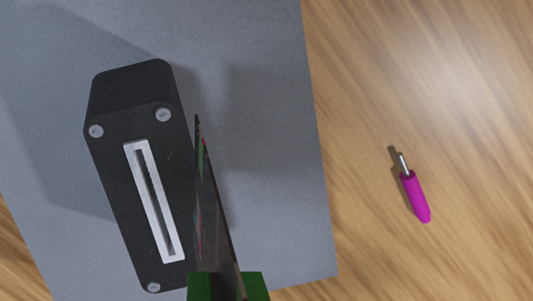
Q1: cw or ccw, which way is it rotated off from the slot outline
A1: cw

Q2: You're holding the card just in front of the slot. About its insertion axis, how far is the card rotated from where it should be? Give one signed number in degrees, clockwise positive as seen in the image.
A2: +14°

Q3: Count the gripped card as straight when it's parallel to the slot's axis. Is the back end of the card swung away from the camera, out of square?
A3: No

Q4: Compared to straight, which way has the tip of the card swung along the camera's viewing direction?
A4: Away from the camera

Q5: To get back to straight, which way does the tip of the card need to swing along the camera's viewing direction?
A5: Toward the camera

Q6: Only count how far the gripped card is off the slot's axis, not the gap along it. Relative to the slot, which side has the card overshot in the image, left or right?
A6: Right

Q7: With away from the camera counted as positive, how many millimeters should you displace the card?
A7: 23.1 mm

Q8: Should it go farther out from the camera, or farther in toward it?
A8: Farther out from the camera, 23.1 mm.

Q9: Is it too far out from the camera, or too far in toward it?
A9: Too far in toward the camera, 23.1 mm.
